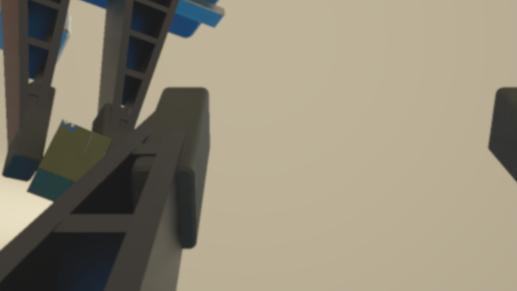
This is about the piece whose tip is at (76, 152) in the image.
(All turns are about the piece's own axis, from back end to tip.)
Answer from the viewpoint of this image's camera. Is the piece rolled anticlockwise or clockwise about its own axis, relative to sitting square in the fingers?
clockwise
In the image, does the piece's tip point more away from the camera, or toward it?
toward
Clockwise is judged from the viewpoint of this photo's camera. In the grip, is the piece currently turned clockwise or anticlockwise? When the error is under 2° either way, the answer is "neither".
clockwise
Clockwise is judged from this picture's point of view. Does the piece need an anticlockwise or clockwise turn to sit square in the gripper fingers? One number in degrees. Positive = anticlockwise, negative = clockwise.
11
